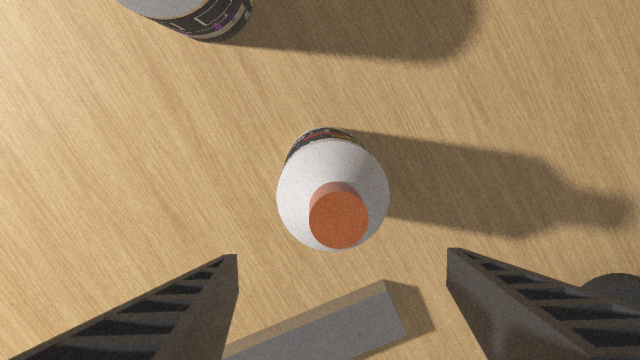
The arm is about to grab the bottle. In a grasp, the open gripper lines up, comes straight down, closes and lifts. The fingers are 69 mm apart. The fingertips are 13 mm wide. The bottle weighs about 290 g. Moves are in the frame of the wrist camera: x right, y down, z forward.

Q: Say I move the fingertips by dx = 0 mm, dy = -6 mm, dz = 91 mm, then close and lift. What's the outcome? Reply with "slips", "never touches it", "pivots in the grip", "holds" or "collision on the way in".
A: holds

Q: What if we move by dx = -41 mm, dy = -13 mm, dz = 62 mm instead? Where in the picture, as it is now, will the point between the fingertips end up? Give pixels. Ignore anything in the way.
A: (247, 216)

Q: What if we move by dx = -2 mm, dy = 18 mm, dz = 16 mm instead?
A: (335, 311)
